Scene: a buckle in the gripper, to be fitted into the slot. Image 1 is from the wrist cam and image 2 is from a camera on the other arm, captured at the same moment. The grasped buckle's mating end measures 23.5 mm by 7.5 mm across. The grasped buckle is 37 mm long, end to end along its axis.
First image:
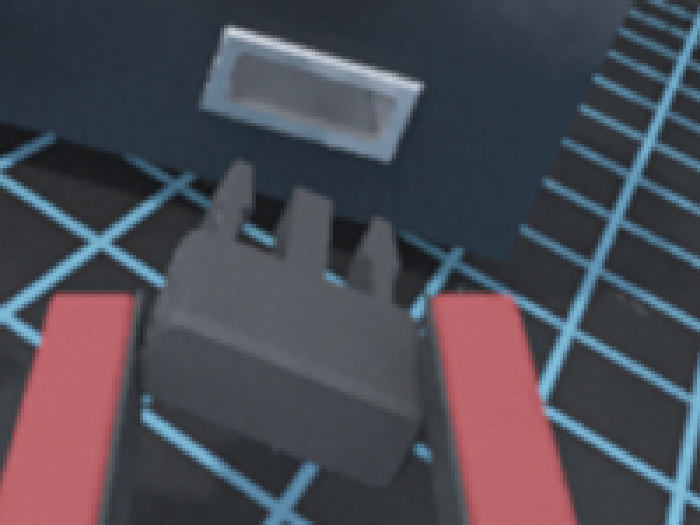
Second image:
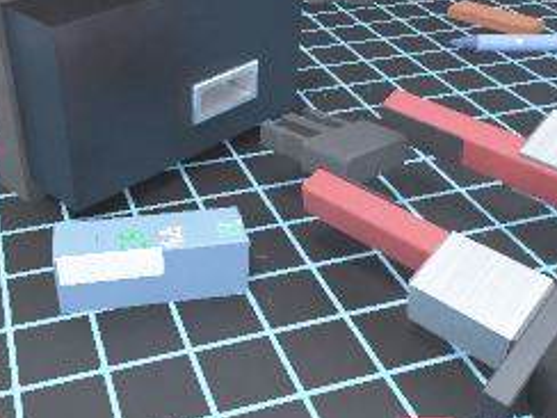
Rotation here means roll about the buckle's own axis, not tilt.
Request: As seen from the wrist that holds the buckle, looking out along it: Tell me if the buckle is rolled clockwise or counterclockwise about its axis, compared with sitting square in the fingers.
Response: Clockwise
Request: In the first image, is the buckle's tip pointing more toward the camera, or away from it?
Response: Away
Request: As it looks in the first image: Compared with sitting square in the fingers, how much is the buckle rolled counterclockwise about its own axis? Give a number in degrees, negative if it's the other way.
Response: -22
